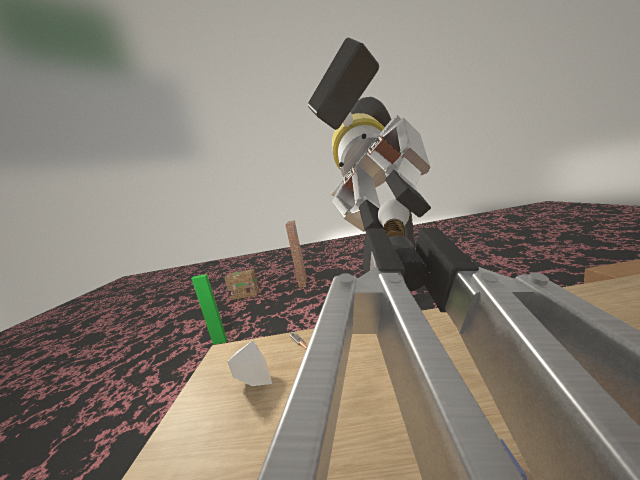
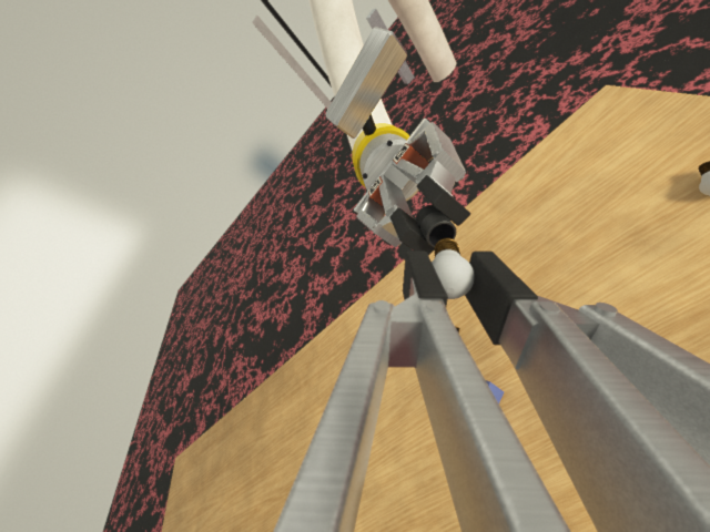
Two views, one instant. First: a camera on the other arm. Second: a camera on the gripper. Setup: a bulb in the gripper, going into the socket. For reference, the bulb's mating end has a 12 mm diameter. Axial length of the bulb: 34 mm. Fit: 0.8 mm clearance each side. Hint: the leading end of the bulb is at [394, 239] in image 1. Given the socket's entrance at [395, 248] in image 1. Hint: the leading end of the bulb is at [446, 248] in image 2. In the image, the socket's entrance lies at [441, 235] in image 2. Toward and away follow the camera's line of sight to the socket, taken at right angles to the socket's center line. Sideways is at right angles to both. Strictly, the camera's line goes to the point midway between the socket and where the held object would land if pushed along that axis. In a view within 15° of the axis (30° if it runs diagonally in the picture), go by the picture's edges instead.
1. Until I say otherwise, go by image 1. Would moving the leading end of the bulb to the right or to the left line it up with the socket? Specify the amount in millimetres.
left, 2 mm

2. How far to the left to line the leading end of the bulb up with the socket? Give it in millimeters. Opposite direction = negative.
2

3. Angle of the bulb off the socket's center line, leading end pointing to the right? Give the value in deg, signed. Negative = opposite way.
-15

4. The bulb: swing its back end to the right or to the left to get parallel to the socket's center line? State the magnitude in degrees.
left, 15°

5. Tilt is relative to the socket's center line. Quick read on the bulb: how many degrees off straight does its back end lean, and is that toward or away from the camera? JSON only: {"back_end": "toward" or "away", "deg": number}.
{"back_end": "toward", "deg": 7}

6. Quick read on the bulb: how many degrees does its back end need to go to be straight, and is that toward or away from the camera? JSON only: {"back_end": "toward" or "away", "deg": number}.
{"back_end": "away", "deg": 7}

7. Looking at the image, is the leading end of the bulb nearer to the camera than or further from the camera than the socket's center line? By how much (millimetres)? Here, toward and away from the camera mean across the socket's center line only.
further, 1 mm

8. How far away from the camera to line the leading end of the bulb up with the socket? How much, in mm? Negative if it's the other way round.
-1
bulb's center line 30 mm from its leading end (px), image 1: [393, 209]
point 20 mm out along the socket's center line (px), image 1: [387, 232]
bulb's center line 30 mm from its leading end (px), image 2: [450, 284]
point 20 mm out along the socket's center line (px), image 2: [455, 255]
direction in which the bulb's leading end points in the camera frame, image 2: [0.24, -0.55, 0.80]
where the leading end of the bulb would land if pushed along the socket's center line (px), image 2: [439, 238]
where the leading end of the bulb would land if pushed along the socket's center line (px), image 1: [399, 249]

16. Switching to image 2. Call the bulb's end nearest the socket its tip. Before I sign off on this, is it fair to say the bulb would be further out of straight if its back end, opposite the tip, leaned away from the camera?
No

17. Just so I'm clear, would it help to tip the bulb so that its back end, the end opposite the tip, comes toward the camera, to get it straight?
No
